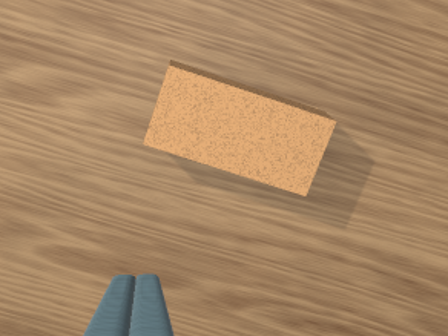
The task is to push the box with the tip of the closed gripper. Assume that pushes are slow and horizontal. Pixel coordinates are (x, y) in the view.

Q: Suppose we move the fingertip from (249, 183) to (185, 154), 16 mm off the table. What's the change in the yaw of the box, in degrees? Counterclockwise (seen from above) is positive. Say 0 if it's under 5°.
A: 0
